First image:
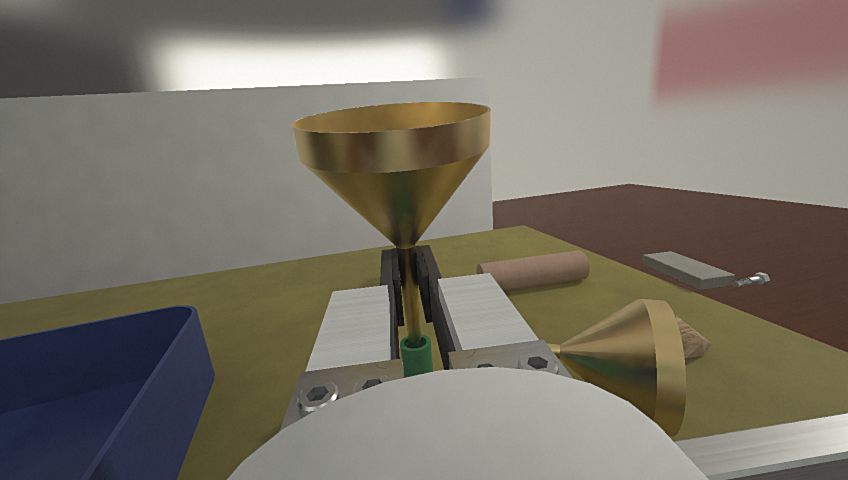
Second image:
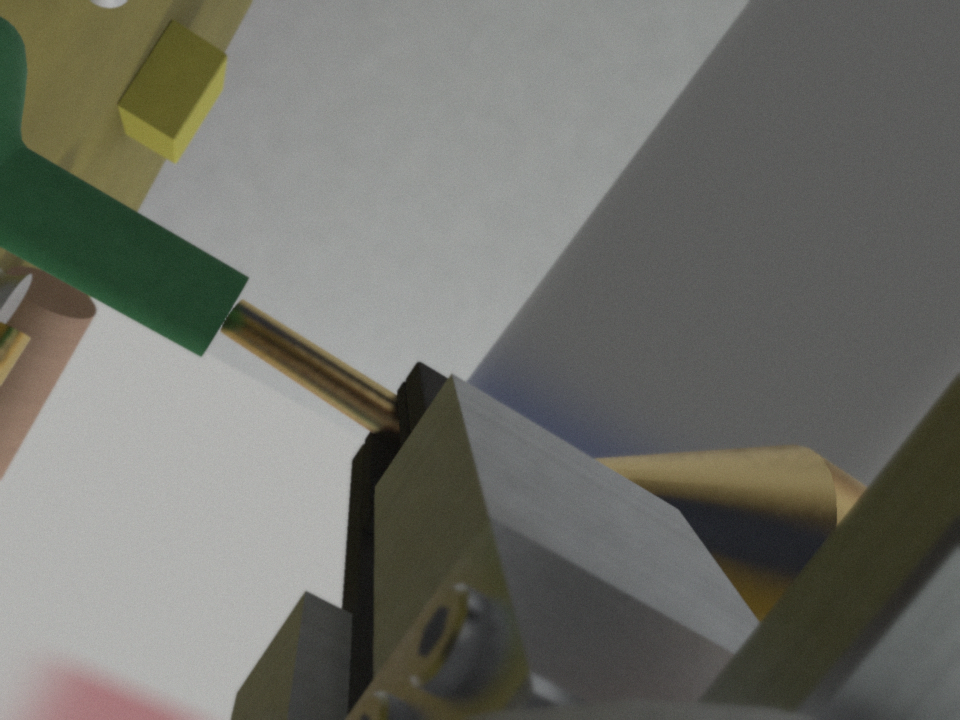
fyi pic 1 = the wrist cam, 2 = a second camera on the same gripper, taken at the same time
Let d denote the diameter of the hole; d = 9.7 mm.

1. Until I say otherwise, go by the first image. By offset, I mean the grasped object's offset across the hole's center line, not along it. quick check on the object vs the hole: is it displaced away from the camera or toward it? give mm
away from the camera, 2.6 mm

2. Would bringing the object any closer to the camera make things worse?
No

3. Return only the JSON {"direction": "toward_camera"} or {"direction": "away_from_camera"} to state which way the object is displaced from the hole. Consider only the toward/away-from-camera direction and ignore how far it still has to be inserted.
{"direction": "away_from_camera"}

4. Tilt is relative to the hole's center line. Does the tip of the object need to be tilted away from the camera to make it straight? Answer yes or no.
no

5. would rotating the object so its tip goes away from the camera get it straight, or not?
no

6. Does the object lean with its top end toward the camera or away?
toward
